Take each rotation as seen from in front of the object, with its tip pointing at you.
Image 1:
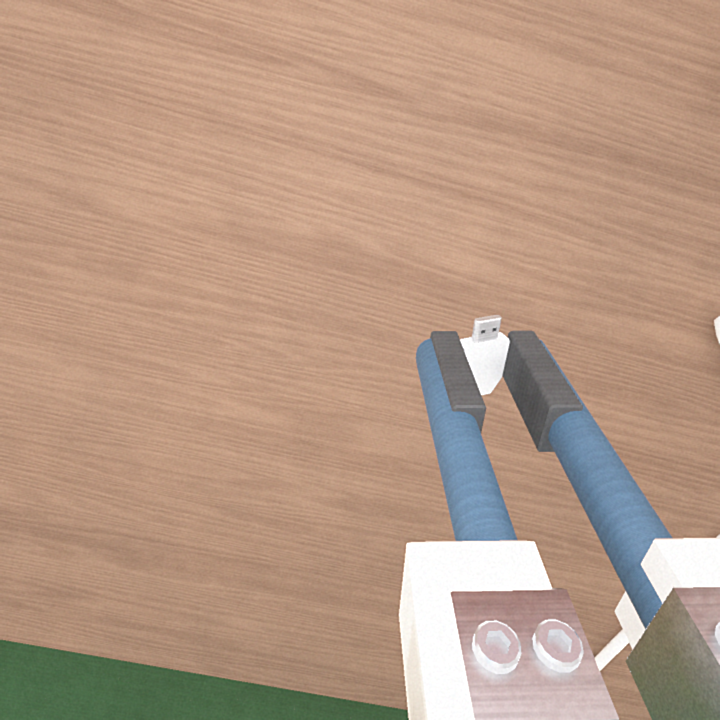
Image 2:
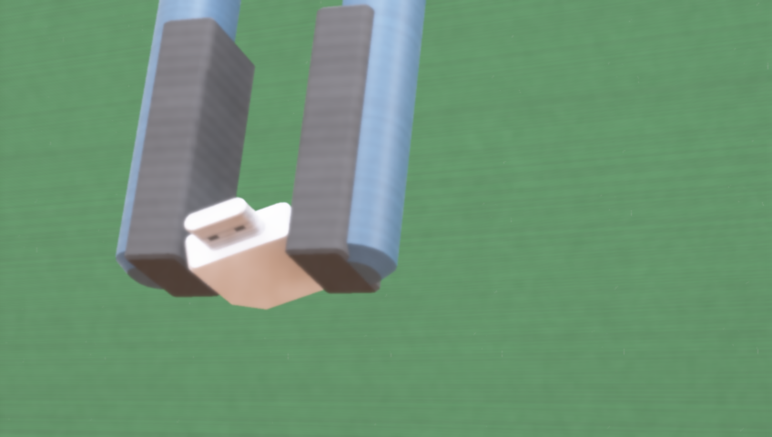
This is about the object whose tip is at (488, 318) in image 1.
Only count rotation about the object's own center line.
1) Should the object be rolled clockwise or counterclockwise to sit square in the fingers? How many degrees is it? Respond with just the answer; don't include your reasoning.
clockwise, 18°

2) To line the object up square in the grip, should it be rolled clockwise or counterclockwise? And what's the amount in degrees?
clockwise, 18°

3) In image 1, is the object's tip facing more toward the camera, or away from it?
toward
